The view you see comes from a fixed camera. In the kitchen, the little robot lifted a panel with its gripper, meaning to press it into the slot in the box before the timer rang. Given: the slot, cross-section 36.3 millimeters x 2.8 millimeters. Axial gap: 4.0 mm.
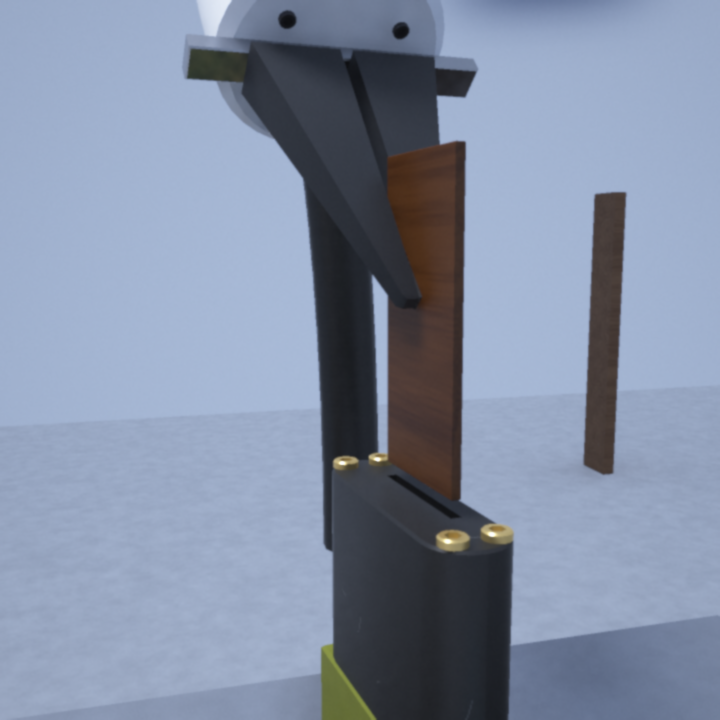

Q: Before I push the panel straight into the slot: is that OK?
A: Yes. It's lined up and straight, so push it straight in.
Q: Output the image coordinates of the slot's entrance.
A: x=421, y=494
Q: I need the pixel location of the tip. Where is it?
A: x=421, y=479
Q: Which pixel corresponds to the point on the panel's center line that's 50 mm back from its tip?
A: x=422, y=274
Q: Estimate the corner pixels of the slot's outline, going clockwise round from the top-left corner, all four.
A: x=386, y=475, x=396, y=474, x=462, y=517, x=450, y=518
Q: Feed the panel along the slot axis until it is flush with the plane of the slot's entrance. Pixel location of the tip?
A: x=421, y=494
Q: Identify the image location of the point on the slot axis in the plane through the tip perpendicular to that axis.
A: x=421, y=479
